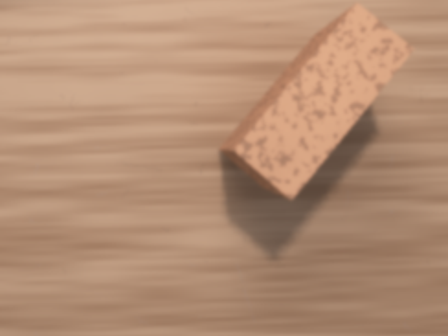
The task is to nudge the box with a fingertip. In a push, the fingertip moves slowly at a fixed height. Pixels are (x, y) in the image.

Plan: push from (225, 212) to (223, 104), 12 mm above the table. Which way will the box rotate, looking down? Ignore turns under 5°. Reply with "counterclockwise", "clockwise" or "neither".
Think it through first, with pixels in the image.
In the image, it goes mostly up.
The center of mass is at (305, 104). Projected to the push's height, it's at (294, 108).
The push's line passes left of the center of mass.
Pushing up, left of the center of mass, turns it clockwise.
Answer: clockwise
